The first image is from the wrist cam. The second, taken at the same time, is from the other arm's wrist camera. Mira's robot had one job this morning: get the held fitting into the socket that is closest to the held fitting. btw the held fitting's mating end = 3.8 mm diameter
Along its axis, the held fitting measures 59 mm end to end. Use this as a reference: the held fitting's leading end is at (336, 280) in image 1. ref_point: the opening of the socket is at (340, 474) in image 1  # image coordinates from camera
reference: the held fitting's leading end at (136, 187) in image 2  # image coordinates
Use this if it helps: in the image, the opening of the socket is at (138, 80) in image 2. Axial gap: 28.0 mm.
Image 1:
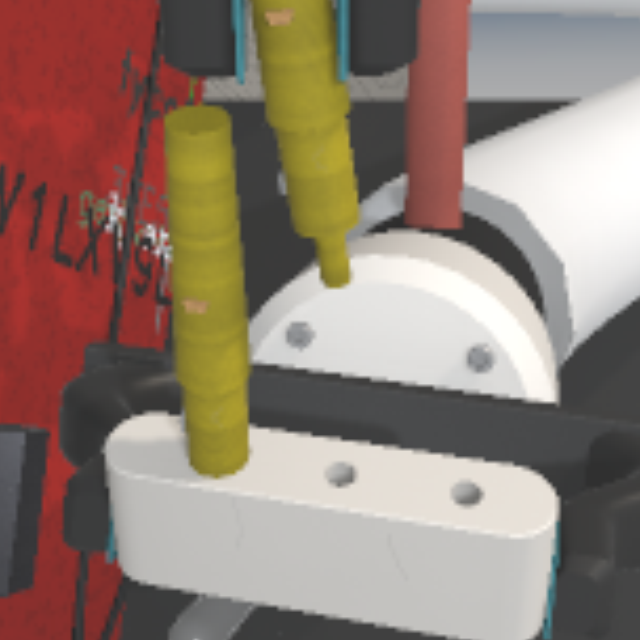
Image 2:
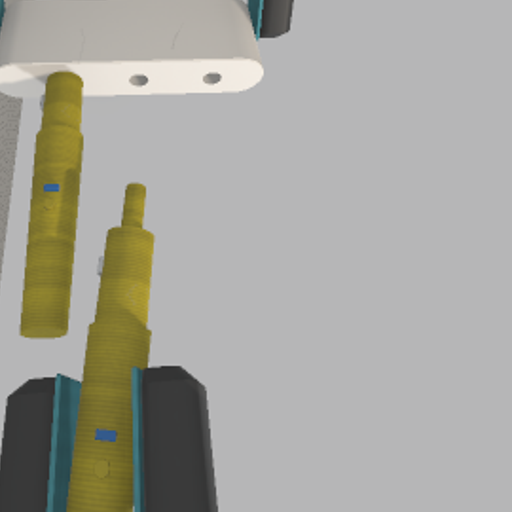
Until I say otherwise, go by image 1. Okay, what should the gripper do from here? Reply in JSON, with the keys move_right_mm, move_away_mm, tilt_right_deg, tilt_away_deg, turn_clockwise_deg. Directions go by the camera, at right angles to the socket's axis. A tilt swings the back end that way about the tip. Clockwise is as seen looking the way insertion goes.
{"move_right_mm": 0.5, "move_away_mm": -4.2, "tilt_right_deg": 8, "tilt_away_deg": 0, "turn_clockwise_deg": 0}
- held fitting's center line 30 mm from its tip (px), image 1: (300, 58)
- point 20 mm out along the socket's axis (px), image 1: (340, 353)
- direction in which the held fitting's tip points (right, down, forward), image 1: [0.13, 0.88, 0.45]
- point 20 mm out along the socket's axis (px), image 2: (141, 158)
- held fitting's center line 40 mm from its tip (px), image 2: (104, 467)
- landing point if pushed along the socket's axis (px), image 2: (132, 69)
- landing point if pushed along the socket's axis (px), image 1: (336, 451)
